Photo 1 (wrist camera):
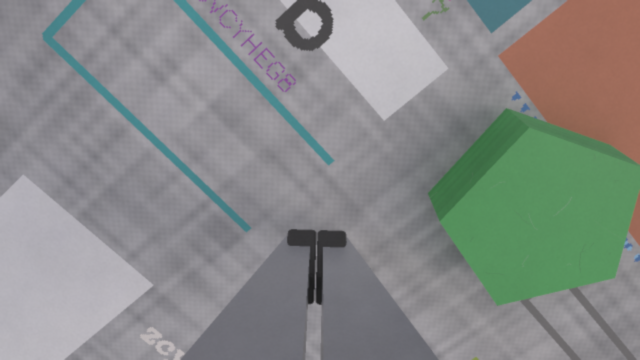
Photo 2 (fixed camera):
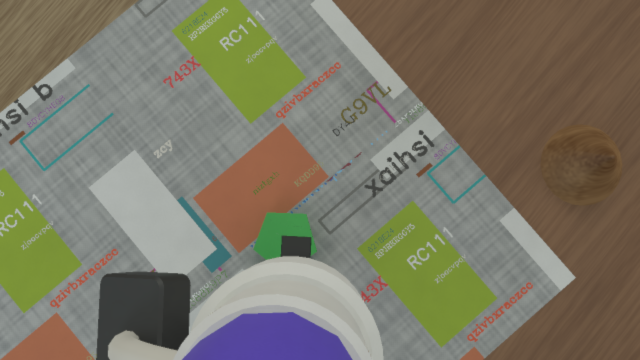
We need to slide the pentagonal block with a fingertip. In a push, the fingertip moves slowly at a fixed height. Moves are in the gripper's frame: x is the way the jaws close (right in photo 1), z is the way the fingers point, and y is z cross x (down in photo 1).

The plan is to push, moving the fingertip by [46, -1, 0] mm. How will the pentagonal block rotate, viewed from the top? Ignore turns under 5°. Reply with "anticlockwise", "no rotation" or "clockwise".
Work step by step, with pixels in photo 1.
The push goes from [316, 243] to [513, 246].
In photo 1, it goes mostly right.
The center of mass is at [532, 208].
The push's line passes below the center of mass.
Pushing right, below the center of mass, turns it counterclockwise.
Answer: anticlockwise

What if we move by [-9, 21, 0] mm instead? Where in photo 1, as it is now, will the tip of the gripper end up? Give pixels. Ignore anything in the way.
[279, 315]

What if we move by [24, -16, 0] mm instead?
[430, 181]
